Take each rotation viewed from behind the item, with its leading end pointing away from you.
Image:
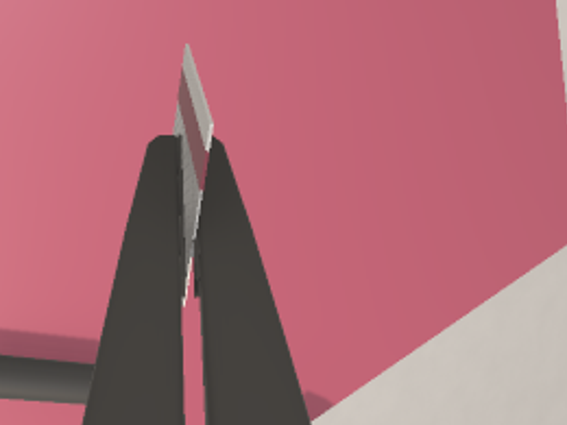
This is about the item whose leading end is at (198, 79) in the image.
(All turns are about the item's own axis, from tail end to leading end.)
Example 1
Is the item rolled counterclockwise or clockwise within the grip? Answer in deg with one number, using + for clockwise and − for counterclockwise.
6
